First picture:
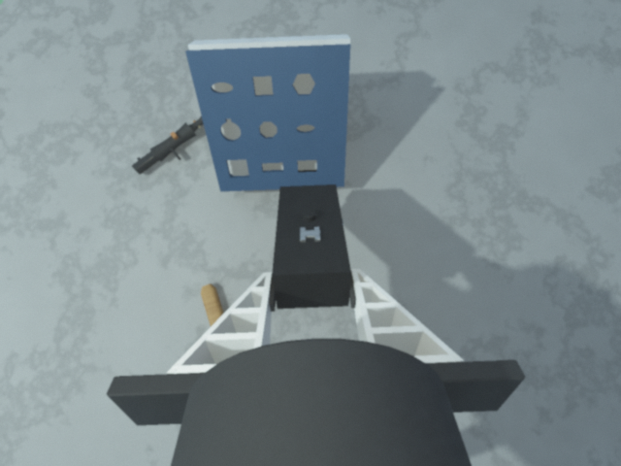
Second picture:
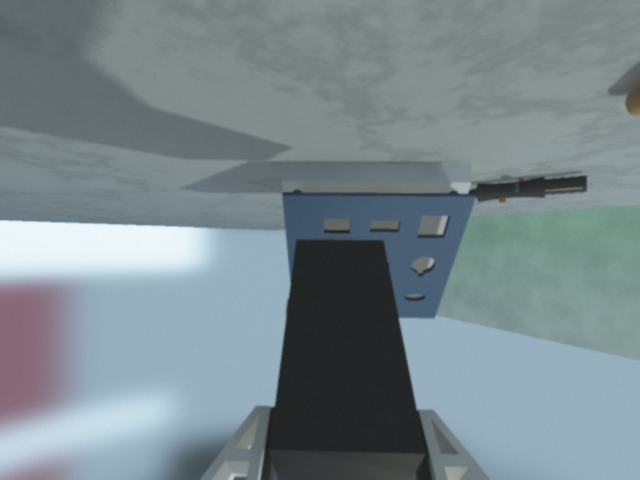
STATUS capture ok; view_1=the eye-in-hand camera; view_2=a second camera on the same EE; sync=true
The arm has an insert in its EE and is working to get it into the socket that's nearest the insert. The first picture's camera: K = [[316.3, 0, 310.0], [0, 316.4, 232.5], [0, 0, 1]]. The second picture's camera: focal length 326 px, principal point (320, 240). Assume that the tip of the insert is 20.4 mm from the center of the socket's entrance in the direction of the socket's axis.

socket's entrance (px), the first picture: (307, 166)
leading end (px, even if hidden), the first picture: (308, 191)
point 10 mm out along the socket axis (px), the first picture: (307, 174)
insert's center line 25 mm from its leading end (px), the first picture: (309, 216)
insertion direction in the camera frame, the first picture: [-0.03, -0.64, 0.77]
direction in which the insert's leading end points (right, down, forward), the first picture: [-0.03, -0.63, 0.77]
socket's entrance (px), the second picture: (337, 226)
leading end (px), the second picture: (338, 243)
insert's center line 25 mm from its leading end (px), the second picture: (339, 290)
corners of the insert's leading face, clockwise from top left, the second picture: (324, 236), (353, 236), (352, 251), (324, 250)
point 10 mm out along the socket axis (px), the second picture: (337, 239)
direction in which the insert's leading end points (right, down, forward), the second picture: [0.03, -0.63, 0.77]
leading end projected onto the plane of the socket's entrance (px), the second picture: (337, 215)
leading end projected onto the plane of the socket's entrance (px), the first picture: (307, 174)
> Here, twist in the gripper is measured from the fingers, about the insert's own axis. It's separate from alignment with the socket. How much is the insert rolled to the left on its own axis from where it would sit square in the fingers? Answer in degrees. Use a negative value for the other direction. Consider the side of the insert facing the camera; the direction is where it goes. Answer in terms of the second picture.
0.0
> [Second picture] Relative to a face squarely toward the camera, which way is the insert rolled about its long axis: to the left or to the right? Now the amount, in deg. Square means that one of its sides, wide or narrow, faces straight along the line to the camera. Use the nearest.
2.8° right
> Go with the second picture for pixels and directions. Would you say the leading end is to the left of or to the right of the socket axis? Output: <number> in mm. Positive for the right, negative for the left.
+0.3
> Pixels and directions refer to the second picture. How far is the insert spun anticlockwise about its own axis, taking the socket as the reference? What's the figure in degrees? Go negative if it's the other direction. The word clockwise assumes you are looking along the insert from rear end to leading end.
0.0
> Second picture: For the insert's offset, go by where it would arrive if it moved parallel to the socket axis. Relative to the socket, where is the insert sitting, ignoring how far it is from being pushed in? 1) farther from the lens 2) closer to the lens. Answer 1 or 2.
2
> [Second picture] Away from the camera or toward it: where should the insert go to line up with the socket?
Away from it
